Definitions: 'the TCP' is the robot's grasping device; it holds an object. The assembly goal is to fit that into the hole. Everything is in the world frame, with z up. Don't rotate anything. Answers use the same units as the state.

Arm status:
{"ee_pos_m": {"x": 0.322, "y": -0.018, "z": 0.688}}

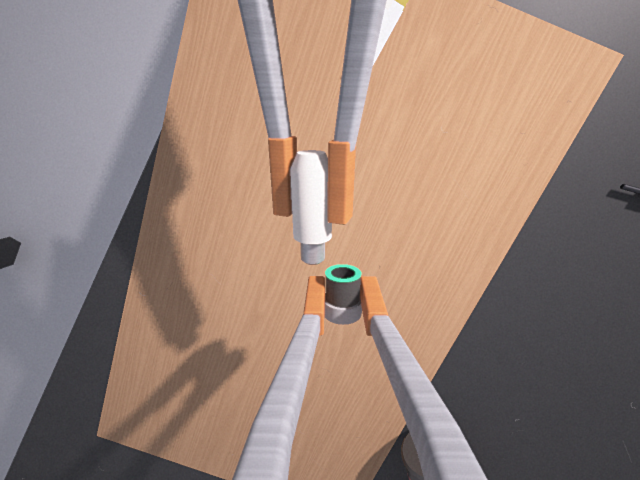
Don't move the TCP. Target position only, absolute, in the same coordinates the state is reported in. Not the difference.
{"x": 0.322, "y": -0.018, "z": 0.688}
